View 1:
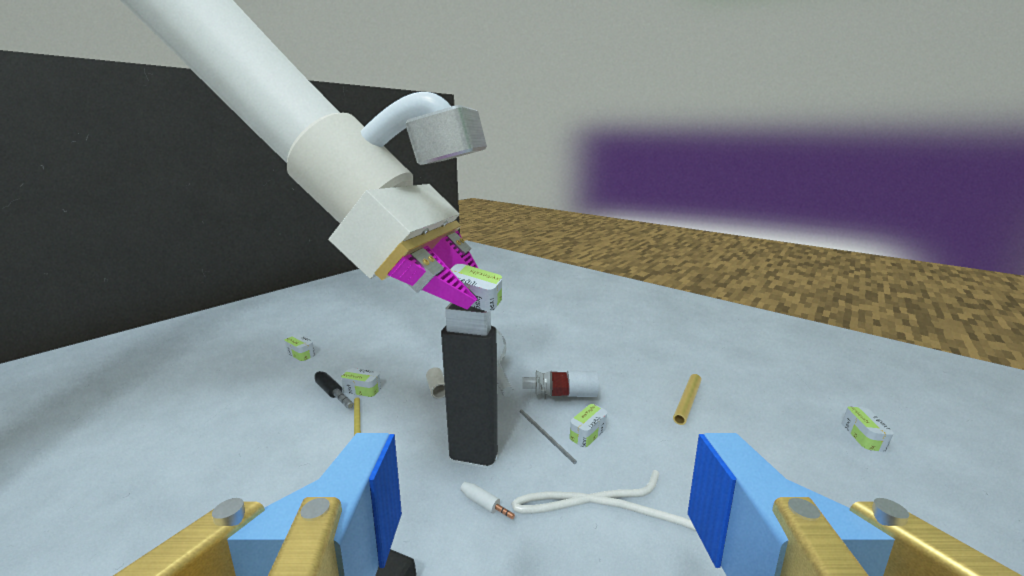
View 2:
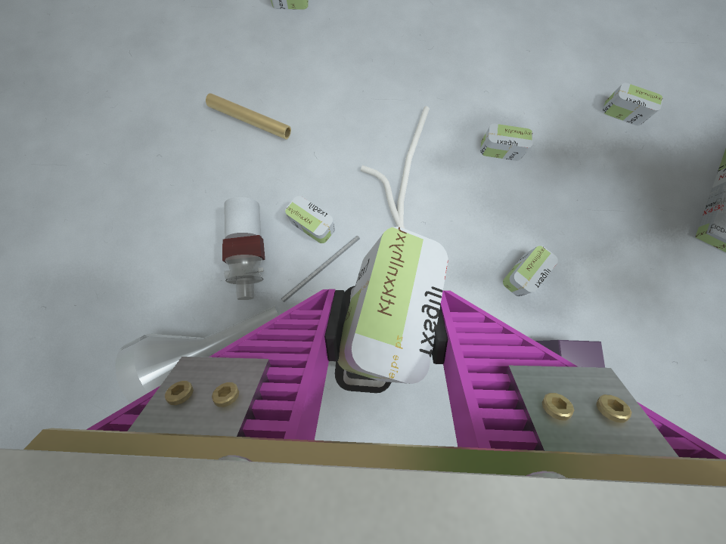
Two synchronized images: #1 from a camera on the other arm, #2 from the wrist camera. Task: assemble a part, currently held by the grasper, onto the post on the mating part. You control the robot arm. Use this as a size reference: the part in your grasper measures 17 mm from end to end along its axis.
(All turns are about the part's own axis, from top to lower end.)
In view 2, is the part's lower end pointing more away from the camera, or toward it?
Away

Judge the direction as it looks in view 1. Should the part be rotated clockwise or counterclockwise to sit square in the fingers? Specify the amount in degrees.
Counterclockwise, 13.9 degrees

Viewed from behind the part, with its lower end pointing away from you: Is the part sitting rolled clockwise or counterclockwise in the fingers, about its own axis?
Clockwise

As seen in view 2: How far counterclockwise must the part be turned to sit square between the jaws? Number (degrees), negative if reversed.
+13.9
